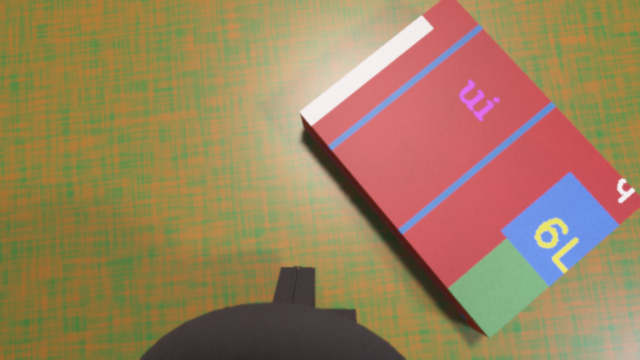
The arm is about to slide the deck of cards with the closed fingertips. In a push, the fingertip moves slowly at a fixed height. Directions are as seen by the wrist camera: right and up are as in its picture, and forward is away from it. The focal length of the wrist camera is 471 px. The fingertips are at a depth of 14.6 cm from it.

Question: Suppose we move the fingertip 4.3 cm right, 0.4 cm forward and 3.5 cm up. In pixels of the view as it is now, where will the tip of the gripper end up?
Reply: [434, 184]

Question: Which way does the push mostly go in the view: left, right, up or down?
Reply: right

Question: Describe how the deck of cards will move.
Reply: It slides along with almost no turn.

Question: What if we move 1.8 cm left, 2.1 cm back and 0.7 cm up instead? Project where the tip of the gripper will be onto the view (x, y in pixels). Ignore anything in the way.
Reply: [228, 292]

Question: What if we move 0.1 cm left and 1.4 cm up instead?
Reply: [294, 253]

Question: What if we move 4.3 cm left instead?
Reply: [160, 297]
